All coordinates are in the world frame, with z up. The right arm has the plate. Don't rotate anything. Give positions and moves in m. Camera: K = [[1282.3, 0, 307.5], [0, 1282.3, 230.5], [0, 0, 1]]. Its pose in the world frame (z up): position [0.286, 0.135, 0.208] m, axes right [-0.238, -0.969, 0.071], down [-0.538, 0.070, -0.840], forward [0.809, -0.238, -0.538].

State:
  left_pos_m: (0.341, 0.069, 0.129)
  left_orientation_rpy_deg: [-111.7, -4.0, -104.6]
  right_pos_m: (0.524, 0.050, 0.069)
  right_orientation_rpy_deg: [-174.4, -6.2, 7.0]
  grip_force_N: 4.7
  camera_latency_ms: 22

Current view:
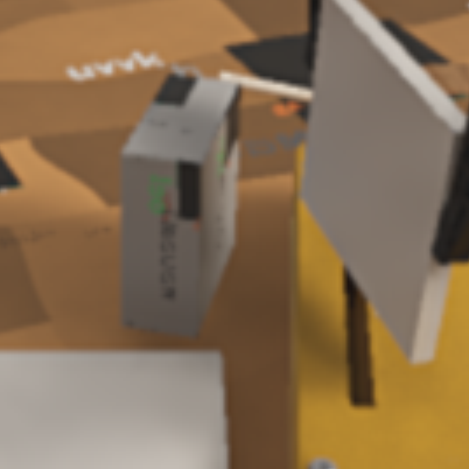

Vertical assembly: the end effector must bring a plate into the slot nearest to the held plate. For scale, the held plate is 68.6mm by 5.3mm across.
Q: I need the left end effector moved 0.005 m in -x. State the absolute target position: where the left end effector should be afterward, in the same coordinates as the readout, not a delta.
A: (0.336, 0.069, 0.129)

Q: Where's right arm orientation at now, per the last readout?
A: [-174.4, -6.2, 7.0]
